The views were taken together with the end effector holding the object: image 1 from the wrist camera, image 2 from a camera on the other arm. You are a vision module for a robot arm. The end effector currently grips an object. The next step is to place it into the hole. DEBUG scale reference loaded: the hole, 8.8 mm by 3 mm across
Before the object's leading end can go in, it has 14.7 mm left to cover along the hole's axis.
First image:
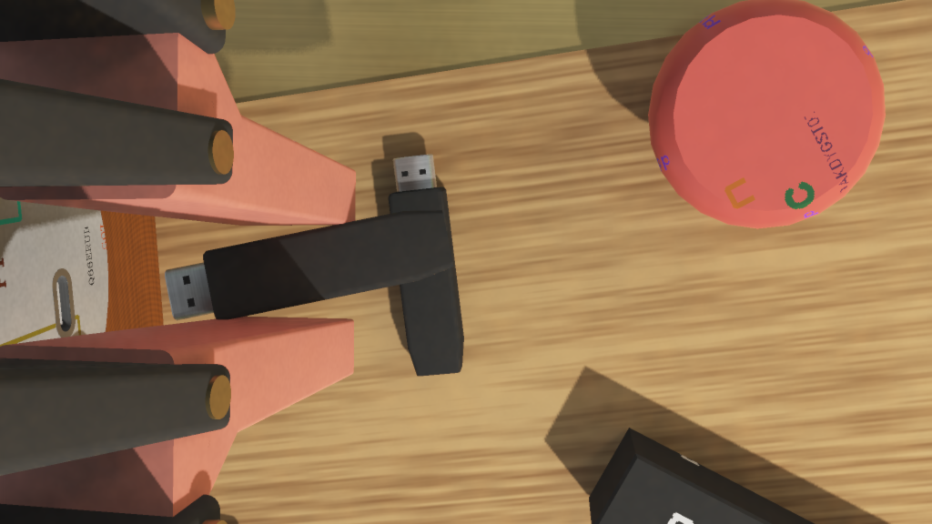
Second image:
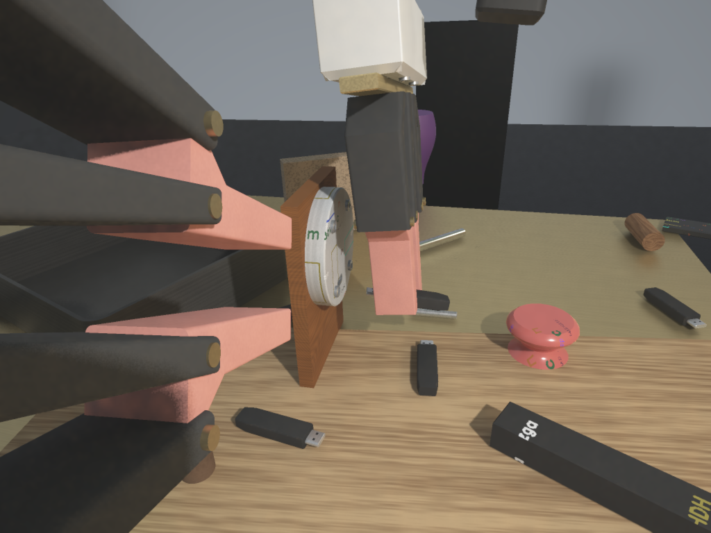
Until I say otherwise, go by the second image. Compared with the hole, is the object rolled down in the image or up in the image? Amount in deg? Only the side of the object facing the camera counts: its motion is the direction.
Up, 9°
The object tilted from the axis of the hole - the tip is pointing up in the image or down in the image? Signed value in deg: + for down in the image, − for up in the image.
-4
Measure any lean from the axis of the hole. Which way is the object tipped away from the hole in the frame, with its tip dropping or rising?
rising
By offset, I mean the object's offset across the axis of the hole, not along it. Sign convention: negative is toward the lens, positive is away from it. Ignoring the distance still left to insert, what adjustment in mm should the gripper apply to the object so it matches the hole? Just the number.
-2.9
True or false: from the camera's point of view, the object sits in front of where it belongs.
False
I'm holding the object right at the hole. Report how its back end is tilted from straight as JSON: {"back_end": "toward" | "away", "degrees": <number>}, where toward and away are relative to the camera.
{"back_end": "away", "degrees": 13}
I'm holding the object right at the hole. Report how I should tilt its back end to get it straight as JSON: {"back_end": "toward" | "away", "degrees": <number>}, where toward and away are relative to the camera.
{"back_end": "toward", "degrees": 13}
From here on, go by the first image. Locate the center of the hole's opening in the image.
(63, 303)
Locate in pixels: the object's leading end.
(170, 295)
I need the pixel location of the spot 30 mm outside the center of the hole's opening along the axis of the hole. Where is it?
(251, 303)
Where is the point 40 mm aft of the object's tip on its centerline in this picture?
(416, 245)
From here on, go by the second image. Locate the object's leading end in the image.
(366, 291)
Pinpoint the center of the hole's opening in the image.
(339, 280)
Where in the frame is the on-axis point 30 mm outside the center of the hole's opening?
(394, 284)
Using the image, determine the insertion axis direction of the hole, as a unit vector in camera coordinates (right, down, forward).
[-0.98, -0.07, 0.20]
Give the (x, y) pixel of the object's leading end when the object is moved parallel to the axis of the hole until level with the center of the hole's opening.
(340, 289)
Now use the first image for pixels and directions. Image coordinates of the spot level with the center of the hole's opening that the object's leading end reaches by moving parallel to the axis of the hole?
(83, 295)
